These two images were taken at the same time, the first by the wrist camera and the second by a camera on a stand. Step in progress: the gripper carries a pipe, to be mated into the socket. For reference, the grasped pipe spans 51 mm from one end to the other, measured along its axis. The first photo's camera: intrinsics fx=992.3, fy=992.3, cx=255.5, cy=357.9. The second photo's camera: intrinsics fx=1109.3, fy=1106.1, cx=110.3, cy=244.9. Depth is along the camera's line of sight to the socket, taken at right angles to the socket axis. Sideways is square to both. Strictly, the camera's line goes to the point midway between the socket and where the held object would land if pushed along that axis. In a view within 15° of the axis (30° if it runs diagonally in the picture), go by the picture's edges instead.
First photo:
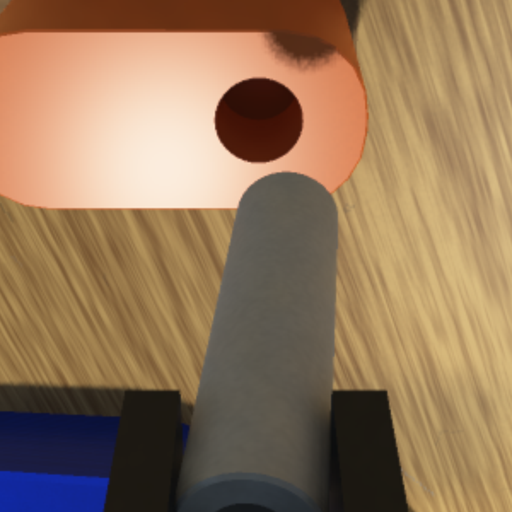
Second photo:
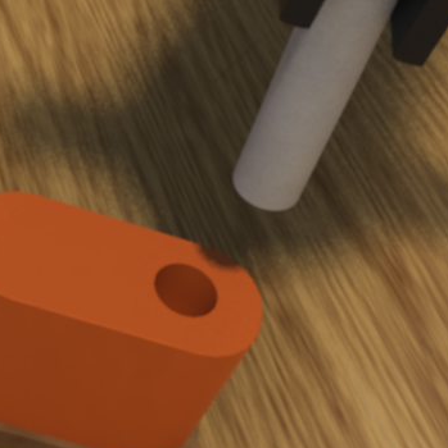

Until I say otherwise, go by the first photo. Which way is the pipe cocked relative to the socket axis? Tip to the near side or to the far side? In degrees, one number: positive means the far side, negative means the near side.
-1

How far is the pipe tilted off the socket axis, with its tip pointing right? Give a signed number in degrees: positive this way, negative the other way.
5

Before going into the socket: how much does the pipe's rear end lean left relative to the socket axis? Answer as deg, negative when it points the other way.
5

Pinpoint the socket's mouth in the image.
x=258, y=121

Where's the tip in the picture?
x=287, y=218

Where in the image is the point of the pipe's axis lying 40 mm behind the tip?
x=260, y=437

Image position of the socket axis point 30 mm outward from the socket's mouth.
x=259, y=213

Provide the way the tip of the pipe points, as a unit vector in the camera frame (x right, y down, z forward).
[0.08, -0.57, 0.81]

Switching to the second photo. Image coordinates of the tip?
x=266, y=184

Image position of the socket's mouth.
x=186, y=289

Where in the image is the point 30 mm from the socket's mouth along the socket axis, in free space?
x=244, y=186

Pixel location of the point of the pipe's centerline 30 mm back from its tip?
x=328, y=50

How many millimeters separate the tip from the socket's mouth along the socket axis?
31.8 mm

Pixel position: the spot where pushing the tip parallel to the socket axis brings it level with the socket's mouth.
x=202, y=293

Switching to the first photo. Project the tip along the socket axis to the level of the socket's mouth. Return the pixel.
x=281, y=120
